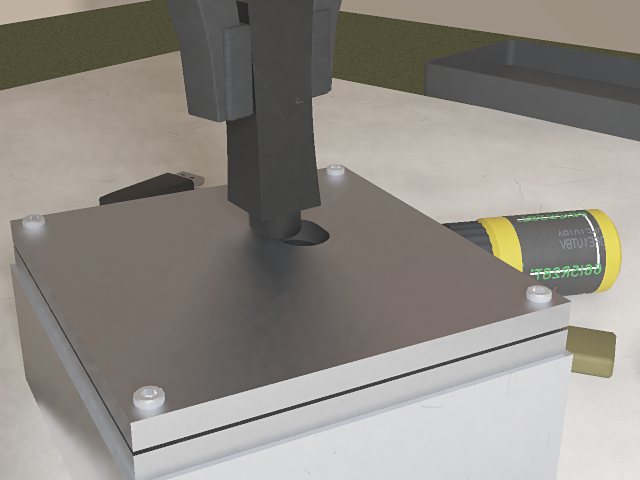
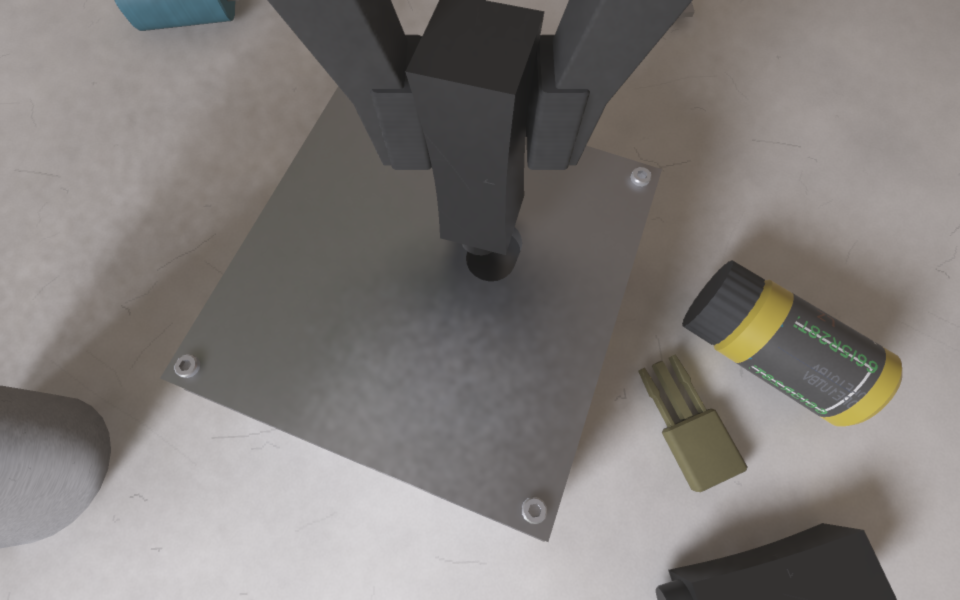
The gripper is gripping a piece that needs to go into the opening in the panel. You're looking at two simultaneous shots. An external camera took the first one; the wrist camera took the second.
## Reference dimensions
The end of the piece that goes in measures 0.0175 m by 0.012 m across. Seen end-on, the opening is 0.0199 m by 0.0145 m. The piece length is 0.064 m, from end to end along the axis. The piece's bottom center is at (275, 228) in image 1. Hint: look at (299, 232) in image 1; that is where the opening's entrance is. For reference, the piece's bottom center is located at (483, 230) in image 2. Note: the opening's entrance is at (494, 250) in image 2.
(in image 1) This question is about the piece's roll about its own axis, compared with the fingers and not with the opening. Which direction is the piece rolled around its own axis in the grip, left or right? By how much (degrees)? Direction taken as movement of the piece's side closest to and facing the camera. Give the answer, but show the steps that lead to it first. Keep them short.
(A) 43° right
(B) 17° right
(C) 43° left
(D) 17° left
Across its bottom, its midline runs from (257, 232) to (292, 223)
Square in the fingers, that would run from (260, 234) to (288, 221)
So it's rolled about 17° left
Final answer: D
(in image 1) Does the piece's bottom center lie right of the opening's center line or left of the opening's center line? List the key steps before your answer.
Bottom at (275, 228), opening at (299, 232)
Gap along the axis ≈ 0.5 mm
Pushed straight in, it lands at (275, 229)
Its miss has a component of 24.0 px left
Scale that way ≈ 3.58 px/mm
Offset = 24.0 / 3.58 = 6.7 mm
Final answer: left
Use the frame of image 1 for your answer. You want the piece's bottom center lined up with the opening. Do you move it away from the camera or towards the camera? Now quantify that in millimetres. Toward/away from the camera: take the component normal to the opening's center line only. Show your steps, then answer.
Image 1: bottom at (275, 228), opening at (299, 232)
Image 2: bottom at (483, 230), opening at (494, 250)
Let g be the gap along the axis, d the offset away from image 1's camera, and s the offset to the right in image 1
s ≈ -6.7 mm
In image 1 it looks 1.1 mm out along the axis: 0.92 g + 0.39 d + 0.01 s = 1.1
In image 2 it looks -3.6 mm across the axis (right is positive): 0.69 d + 0.73 s = -3.6
Solving: g = 0.5 mm, d = 1.9 mm
Final answer: towards, 1.9 mm
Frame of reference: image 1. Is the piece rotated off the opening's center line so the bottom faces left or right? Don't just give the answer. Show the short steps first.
Bottom at (275, 228)
50 mm back along its center line: (264, 49)
If it were straight, that would be at (273, 49)
The difference has a component of 8.4 px left
At about 3.87 px/mm, that's 8.4 / 3.87 = 2.2 mm
Its upper end leans asin(2.2 / 50) = 3° that way, so its bottom points right
Final answer: right
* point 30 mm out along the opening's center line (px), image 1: (299, 128)
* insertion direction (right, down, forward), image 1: [-0.01, 0.92, 0.40]
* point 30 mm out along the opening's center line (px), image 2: (497, 194)
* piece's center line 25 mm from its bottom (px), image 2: (481, 179)
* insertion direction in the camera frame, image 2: [0.00, 0.33, 0.94]
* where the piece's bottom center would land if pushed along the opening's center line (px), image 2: (483, 231)
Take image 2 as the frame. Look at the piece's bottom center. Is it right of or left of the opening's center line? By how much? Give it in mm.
left, 3.4 mm
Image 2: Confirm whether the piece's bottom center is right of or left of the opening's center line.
left
